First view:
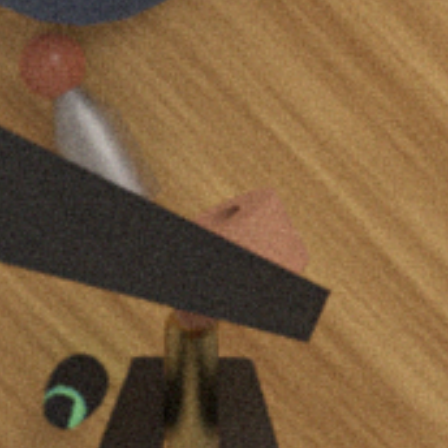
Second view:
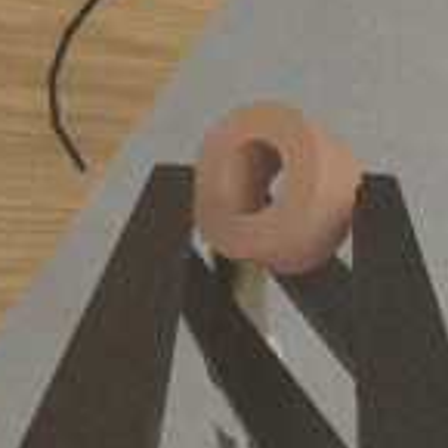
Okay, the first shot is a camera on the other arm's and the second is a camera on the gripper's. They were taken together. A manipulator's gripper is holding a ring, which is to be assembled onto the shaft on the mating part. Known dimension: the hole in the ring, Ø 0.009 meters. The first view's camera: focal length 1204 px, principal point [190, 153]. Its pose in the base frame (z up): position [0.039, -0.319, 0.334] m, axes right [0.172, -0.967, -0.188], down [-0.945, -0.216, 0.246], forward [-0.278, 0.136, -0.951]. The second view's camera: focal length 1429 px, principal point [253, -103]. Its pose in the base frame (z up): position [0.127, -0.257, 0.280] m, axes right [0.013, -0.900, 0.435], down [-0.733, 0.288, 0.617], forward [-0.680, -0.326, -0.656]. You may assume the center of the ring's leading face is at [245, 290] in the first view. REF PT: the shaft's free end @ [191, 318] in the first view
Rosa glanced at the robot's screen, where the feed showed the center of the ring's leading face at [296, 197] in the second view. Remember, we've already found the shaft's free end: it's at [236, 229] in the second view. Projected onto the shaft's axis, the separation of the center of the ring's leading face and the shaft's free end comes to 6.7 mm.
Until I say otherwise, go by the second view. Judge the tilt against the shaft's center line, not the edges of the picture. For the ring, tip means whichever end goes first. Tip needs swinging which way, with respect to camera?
Toward the camera.
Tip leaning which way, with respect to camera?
Away from the camera.
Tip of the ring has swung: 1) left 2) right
2
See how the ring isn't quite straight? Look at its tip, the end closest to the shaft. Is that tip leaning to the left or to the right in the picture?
Right
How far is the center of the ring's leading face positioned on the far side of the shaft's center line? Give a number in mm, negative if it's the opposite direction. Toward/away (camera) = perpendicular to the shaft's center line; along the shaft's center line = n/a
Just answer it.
1.6
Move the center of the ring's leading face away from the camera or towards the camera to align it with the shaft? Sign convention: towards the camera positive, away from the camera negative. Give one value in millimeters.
1.6
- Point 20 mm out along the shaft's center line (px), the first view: [191, 186]
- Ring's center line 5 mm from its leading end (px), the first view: [227, 256]
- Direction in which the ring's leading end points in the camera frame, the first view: [0.47, 0.87, 0.13]
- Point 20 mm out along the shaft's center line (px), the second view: [233, 169]
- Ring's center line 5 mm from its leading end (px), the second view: [274, 187]
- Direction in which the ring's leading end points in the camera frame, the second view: [0.56, 0.39, 0.73]
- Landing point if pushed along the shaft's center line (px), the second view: [295, 217]
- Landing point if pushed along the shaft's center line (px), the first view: [244, 333]
